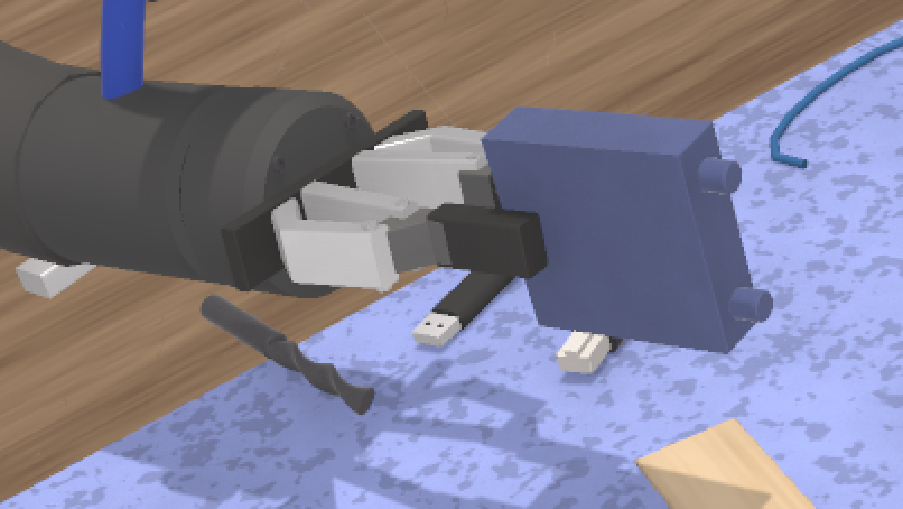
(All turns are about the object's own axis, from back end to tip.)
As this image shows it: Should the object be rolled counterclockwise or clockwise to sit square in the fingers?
Clockwise
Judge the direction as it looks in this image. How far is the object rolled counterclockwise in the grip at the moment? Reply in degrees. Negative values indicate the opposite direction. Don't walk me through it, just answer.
8
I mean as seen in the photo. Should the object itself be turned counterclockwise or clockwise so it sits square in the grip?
Clockwise
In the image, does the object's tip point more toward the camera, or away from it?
Toward
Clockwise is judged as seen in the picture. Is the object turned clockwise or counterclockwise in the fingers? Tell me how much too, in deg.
Counterclockwise, 8°
